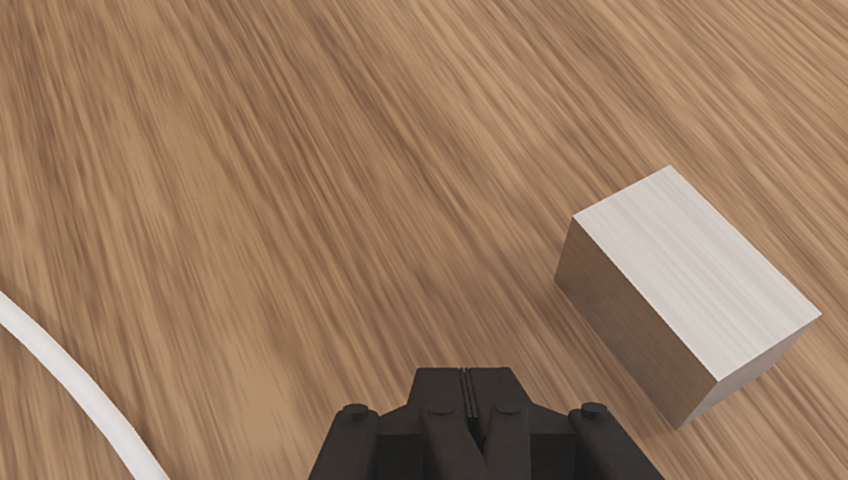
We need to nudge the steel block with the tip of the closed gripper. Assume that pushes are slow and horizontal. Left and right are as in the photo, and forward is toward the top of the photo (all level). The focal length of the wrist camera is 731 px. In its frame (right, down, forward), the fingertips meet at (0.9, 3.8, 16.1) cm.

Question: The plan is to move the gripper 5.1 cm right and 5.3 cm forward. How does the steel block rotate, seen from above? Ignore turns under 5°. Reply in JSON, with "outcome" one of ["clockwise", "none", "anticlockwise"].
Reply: {"outcome": "clockwise"}

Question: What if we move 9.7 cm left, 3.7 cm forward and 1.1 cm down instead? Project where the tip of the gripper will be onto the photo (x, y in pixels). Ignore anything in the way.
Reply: (82, 289)

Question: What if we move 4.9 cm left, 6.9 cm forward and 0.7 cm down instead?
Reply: (280, 181)
